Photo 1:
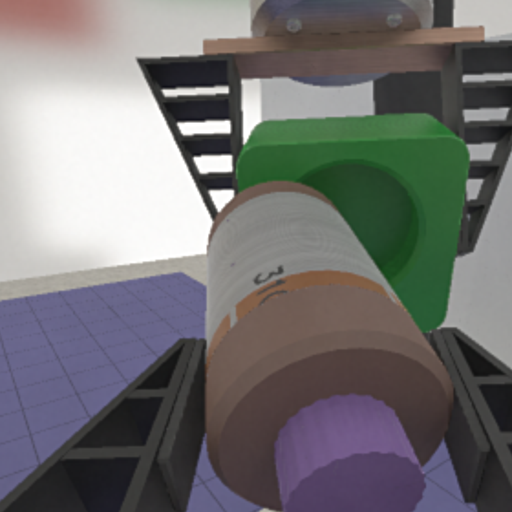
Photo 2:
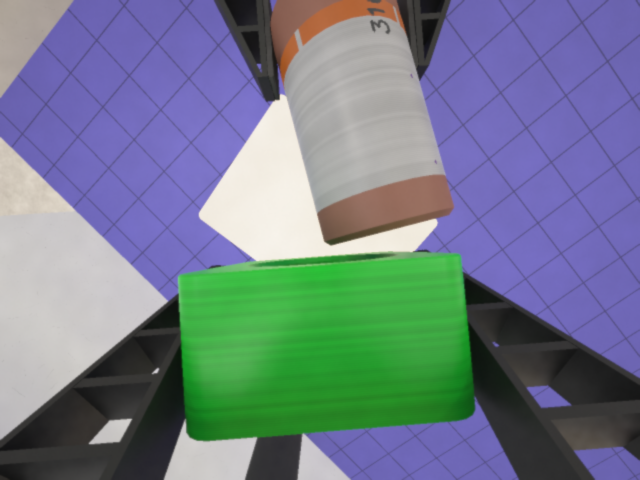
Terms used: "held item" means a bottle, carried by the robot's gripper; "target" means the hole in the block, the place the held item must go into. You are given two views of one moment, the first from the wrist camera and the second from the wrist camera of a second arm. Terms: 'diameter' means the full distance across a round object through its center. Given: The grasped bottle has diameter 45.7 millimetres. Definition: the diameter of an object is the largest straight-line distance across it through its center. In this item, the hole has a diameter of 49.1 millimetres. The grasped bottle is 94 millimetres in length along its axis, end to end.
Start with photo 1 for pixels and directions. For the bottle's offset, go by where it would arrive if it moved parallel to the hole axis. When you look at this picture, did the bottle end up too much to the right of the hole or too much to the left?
left

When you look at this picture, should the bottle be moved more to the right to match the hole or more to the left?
right

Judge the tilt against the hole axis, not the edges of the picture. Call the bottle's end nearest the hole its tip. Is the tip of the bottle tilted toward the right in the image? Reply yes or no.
no

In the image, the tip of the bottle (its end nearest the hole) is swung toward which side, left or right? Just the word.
left
